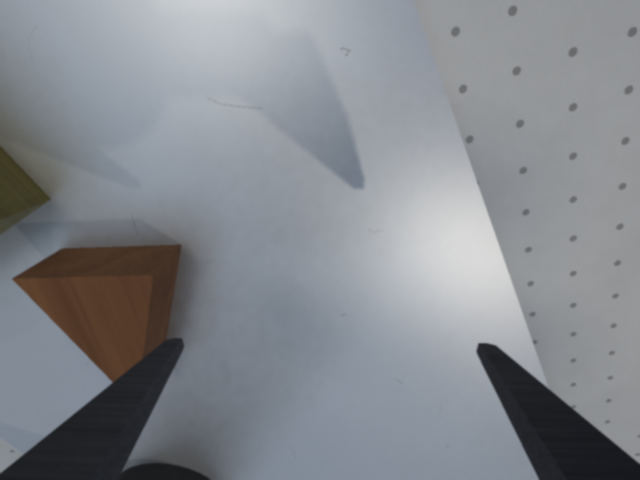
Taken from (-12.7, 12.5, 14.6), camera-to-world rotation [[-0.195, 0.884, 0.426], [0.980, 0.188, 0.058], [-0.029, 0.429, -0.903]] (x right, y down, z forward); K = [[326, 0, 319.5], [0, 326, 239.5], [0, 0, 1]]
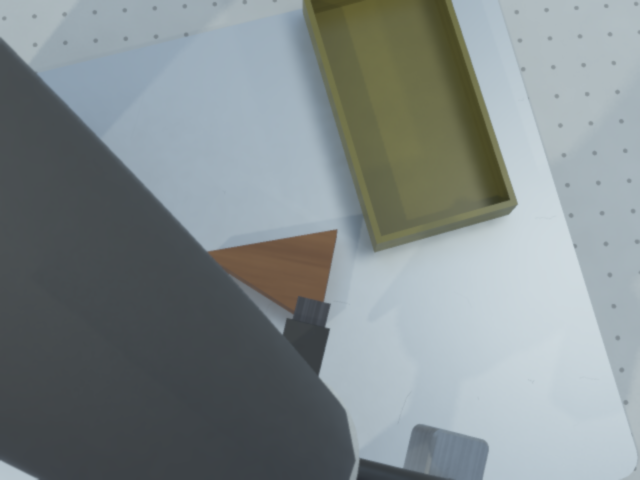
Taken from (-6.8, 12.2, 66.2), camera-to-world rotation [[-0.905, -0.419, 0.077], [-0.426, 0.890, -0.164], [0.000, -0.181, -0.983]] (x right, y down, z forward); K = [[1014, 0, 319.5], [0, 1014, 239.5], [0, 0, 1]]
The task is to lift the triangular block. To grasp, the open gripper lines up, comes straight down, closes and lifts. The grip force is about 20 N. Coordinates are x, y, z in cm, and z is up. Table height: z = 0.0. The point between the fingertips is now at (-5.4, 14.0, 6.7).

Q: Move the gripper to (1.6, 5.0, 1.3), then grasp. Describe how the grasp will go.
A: It's held firmly, and lifts cleanly.

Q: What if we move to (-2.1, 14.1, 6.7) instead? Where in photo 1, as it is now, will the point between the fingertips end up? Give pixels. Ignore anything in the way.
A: (311, 413)

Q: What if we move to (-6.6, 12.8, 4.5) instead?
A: (302, 270)

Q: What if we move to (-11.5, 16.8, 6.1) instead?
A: (481, 170)

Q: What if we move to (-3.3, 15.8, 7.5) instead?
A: (368, 420)

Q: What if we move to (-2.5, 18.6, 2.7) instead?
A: (411, 346)

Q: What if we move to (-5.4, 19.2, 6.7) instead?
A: (485, 371)

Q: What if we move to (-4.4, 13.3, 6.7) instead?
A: (299, 363)
